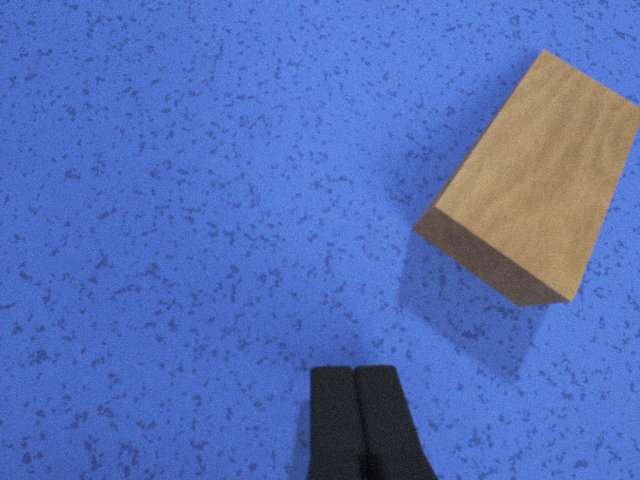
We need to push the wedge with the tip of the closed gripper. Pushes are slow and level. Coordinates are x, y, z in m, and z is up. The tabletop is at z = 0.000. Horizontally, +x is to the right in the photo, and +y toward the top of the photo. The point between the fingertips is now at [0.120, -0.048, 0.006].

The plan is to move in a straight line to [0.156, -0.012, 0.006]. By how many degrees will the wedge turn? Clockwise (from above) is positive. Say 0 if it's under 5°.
0

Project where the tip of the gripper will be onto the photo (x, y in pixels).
[481, 236]

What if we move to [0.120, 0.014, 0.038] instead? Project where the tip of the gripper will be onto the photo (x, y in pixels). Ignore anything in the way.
[364, 69]

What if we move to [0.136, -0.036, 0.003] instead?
[410, 328]

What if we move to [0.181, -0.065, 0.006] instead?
[610, 454]
